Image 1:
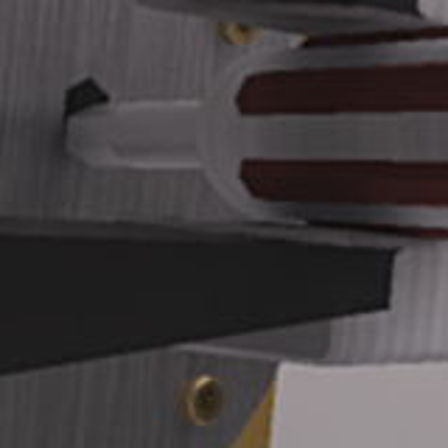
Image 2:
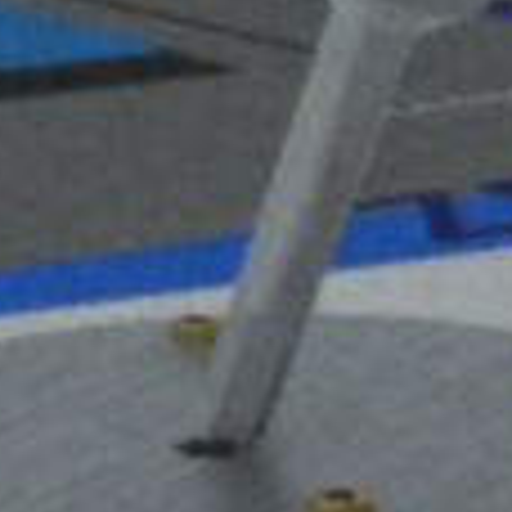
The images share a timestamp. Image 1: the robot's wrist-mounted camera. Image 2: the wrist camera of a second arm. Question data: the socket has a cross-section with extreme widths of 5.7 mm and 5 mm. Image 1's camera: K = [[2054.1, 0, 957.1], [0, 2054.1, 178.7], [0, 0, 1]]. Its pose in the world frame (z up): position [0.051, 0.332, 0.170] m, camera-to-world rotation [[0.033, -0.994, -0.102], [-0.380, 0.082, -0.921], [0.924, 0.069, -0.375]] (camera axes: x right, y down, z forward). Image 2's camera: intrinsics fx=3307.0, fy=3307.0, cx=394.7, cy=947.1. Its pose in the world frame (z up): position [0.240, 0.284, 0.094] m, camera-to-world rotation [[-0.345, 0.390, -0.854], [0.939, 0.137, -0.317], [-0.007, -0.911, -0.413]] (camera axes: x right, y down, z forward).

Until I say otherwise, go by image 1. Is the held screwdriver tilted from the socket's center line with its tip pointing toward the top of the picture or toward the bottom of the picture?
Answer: down
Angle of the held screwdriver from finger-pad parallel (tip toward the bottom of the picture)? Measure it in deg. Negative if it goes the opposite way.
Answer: +2
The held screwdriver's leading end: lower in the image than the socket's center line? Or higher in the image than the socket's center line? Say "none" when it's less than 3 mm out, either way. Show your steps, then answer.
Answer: Tip at (92, 135), socket at (86, 109)
Gap along the axis ≈ 1.0 mm
Pushed straight in, it lands at (83, 134)
Its miss has a component of 25.7 px toward the bottom of the picture
Scale that way ≈ 11.42 px/mm
Offset = 25.7 / 11.42 = 2.3 mm
Answer: none
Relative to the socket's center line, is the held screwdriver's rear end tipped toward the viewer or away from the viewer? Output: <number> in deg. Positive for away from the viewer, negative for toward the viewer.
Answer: -23
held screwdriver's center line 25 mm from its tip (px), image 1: (220, 134)
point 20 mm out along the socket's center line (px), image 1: (268, 122)
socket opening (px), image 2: (212, 447)
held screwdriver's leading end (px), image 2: (227, 425)
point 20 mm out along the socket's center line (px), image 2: (203, 154)
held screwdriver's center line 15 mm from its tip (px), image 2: (296, 236)
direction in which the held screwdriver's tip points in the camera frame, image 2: [-0.33, 0.75, 0.57]
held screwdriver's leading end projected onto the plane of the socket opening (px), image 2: (228, 439)
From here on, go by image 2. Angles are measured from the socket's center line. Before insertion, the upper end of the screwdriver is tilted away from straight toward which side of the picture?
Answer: Right
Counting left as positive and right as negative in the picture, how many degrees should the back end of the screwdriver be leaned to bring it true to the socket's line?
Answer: 19°
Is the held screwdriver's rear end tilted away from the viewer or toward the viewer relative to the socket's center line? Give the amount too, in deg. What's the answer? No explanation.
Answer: 14 degrees toward
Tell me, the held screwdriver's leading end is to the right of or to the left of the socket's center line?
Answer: right
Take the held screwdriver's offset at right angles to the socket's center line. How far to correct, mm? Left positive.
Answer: 1.1 mm
